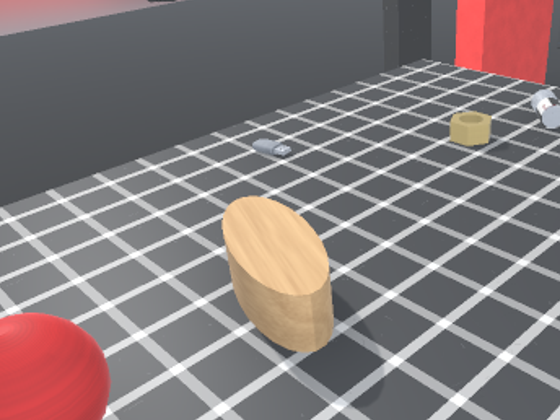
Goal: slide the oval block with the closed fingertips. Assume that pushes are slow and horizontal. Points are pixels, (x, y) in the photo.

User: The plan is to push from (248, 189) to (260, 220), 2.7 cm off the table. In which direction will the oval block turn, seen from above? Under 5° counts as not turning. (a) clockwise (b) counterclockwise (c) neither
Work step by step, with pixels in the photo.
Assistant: In the photo, it goes mostly down.
The center of mass is at (275, 266). Projected to the push's height, it's at (274, 258).
The push's line passes through the center of mass.
Pushing down, through the center of mass, slides it with almost no turn.
Answer: c
